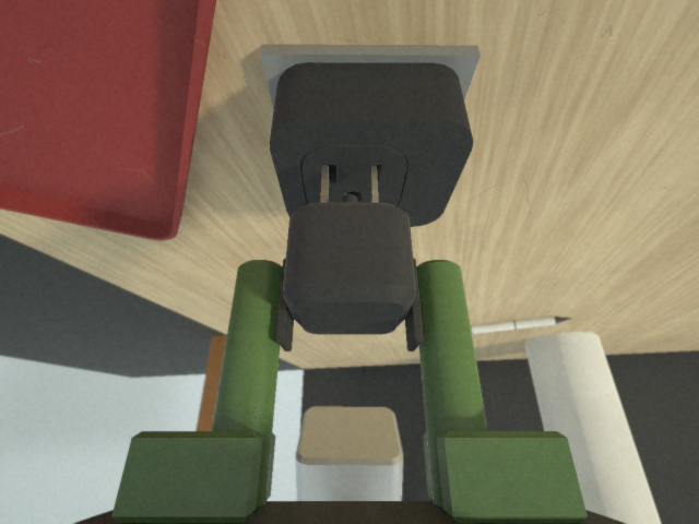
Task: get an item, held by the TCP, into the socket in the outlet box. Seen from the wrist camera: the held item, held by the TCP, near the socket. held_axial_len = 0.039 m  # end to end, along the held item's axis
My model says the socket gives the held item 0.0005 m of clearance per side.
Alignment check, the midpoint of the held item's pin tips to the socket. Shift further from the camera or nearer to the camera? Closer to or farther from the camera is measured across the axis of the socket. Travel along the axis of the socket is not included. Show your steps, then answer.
Tip at (349,185), socket at (353,186)
Gap along the axis ≈ 4.5 mm
Pushed straight in, it lands at (349,172)
Its miss has a component of 13.6 px nearer to the camera
Scale that way ≈ 2.24 px/mm
Offset = 13.6 / 2.24 = 6.1 mm
Final answer: Further
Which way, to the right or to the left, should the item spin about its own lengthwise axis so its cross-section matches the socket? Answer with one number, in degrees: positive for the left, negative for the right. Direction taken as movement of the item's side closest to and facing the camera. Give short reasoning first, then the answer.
Across its tip, its midline runs from (324,185) to (374,185)
Matched to the socket, that would run from (324,184) to (374,185)
So it's rolled about 1° to the left
Final answer: -1
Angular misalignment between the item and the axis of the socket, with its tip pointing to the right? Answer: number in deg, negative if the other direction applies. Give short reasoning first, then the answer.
Tip at (349,185)
30 mm back along its center line: (349,283)
If it were straight, that would be at (350,283)
The difference has a component of 0.9 px to the left
At about 4.13 px/mm, that's 0.9 / 4.13 = 0.2 mm
Its back end leans asin(0.2 / 30) = 0° that way
Final answer: 0
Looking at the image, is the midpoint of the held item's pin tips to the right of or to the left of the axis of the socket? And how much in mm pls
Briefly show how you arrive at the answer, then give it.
Tip at (349,185), socket at (353,186)
Gap along the axis ≈ 4.5 mm
Pushed straight in, it lands at (349,172)
Its miss has a component of 4.2 px to the left
Scale that way ≈ 3.39 px/mm
Offset = 4.2 / 3.39 = 1.2 mm
Final answer: Left, 1.2 mm
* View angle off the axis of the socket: 51°
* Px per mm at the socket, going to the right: 3.3
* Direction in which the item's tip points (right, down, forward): [0.00, -0.90, 0.44]
